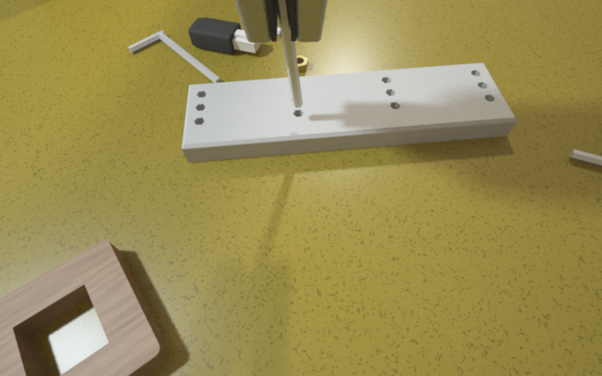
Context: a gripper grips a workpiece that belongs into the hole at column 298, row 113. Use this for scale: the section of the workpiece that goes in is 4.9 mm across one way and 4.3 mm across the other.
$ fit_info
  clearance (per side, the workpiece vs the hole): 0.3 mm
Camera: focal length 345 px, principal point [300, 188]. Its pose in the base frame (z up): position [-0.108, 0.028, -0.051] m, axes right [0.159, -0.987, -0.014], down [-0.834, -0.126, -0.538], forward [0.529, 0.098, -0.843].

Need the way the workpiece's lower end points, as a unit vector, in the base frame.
[0.03, -0.08, -1.00]
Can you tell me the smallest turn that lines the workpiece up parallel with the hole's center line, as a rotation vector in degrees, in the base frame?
[5, 2, 0]
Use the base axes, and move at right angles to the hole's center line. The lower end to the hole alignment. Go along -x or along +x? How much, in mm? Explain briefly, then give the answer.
Move right ≈ 0.1 mm, along [0.18, -0.98, 0.00]
Move to the far side ≈ 3.9 mm, along [0.98, 0.18, 0.00]
x: 0.1 × 0.18 + 3.9 × 0.98 = 3.8 mm
Answer: +x, 3.8 mm
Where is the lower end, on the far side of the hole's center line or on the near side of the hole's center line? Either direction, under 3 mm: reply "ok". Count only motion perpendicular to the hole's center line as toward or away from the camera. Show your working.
Lower end at [298, 105], hole at [298, 113]
Gap along the axis ≈ 9.5 mm
Pushed straight in, it lands at [298, 118]
Its miss has a component of 5.5 px to the near side
Scale that way ≈ 1.4 px/mm
Offset = 5.5 / 1.4 = 3.9 mm
Answer: Near side
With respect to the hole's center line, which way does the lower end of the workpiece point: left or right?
Right
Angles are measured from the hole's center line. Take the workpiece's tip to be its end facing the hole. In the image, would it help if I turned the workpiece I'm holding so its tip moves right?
No
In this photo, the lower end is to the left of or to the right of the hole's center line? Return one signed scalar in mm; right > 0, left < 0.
-0.1
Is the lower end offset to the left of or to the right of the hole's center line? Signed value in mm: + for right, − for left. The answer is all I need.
-0.1
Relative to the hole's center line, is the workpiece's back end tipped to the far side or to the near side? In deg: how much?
Near side, 1°
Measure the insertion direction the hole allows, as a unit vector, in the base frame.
[0.00, 0.00, -1.00]
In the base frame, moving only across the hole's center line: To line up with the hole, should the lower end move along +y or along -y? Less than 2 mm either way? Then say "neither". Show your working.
Move right ≈ 0.1 mm, along [0.18, -0.98, 0.00]
Move to the far side ≈ 3.9 mm, along [0.98, 0.18, 0.00]
y: 0.1 × -0.98 + 3.9 × 0.18 = 0.6 mm
Answer: neither
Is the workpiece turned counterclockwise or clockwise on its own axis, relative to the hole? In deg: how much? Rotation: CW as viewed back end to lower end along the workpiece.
Unclear from this view: somewhere between 29° clockwise and 5° counterclockwise. I'd look again from closer, or from another side.
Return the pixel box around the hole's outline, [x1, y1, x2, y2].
[293, 109, 303, 116]
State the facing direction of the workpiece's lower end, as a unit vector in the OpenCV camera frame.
[0.10, 0.52, 0.85]
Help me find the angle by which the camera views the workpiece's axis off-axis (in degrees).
46°
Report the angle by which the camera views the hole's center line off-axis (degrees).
45°
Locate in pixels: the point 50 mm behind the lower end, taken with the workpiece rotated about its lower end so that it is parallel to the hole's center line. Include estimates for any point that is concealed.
[295, 5]
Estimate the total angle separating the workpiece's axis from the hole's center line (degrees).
5°
